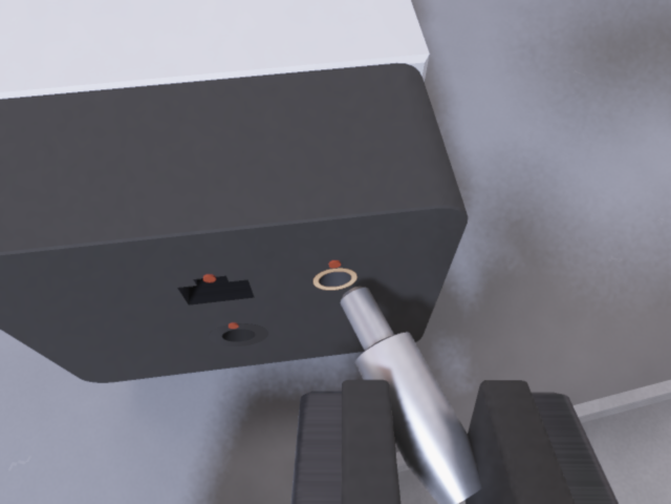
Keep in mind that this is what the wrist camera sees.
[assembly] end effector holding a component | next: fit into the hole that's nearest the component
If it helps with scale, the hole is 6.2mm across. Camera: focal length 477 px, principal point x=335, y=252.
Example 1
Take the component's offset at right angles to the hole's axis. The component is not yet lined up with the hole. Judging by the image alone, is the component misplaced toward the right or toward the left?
Toward the right
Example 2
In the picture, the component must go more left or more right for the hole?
More left
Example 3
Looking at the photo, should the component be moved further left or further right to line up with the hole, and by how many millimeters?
Further left, 3 mm
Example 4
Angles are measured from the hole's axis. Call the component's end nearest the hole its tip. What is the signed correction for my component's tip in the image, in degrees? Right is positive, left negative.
18°
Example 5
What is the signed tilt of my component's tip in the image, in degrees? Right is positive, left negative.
-18°
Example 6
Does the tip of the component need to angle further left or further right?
Further right
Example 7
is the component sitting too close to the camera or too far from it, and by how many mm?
too close to the camera, 2 mm
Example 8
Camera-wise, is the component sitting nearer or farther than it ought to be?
nearer
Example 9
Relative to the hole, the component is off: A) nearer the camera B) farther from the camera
A
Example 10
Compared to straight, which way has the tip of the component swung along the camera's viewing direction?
Toward the camera
